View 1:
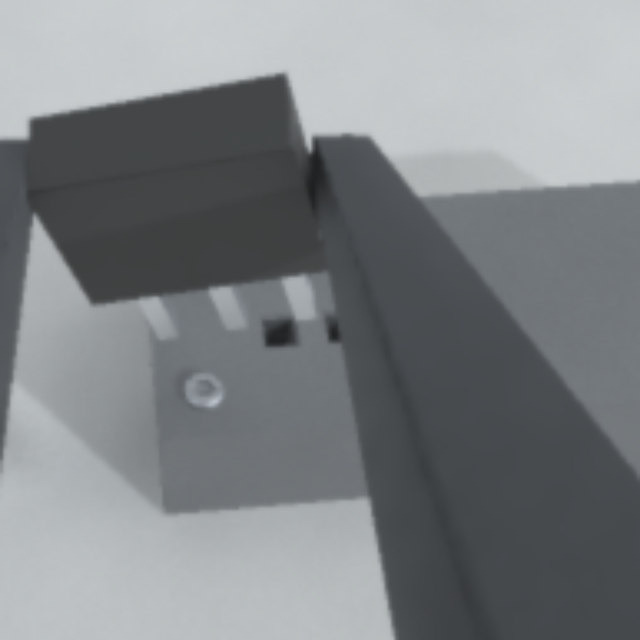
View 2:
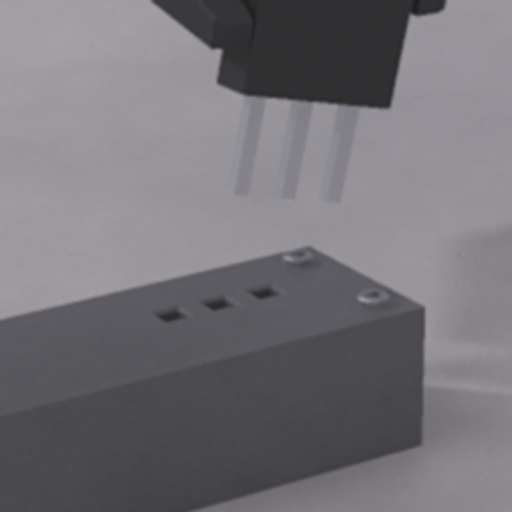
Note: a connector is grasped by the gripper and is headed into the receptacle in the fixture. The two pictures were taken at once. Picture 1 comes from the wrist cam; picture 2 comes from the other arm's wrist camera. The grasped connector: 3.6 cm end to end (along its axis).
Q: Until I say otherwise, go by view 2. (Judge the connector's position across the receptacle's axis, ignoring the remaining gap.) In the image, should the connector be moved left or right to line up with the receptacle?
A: Left
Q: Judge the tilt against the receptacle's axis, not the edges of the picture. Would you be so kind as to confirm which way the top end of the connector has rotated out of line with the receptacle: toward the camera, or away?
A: Away
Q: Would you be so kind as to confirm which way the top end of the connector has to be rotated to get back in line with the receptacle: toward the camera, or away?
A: Toward
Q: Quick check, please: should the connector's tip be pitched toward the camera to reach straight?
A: No
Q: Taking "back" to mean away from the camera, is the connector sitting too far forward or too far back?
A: too far back
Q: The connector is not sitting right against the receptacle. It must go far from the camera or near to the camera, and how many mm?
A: Near to the camera, by 11.6 mm.
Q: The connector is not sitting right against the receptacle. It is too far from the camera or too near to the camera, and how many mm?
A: Too far from the camera, by 11.6 mm.
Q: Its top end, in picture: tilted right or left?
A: right
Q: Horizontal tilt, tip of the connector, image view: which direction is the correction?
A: Right
